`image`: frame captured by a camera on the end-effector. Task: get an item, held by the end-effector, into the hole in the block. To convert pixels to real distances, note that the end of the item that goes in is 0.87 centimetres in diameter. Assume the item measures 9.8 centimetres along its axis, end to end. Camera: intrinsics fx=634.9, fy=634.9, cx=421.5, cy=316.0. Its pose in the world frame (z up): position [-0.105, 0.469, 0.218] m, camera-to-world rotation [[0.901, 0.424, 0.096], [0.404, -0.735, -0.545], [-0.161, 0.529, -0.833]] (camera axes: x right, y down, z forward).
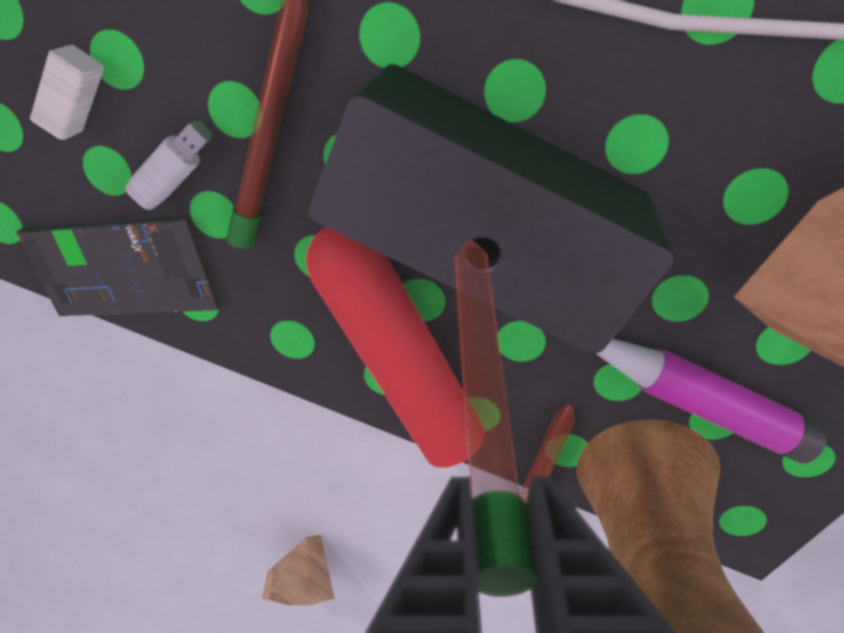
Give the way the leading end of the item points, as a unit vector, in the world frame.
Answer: [-0.20, 0.06, -0.98]
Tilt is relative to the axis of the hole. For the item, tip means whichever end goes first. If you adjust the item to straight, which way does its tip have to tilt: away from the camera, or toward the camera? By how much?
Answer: Away from the camera, 7 degrees
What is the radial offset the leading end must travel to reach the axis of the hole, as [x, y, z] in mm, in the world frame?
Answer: [6.8, -7.3, 0.0]
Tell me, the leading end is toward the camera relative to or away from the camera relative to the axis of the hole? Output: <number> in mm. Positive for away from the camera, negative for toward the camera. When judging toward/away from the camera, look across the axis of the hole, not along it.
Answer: -8.9
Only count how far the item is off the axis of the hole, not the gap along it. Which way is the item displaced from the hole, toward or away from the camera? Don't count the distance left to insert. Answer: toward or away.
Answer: toward
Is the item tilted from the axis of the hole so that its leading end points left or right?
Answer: left
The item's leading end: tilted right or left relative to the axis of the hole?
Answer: left
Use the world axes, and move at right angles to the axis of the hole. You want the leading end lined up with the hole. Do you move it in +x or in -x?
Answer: +x
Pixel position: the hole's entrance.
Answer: (482, 254)
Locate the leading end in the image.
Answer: (469, 243)
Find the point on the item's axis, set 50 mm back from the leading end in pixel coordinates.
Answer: (482, 370)
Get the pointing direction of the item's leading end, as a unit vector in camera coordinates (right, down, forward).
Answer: [0.00, -0.65, 0.76]
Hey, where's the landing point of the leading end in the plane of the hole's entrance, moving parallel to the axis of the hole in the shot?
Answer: (473, 225)
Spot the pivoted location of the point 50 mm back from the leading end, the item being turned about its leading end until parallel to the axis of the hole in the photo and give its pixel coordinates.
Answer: (446, 344)
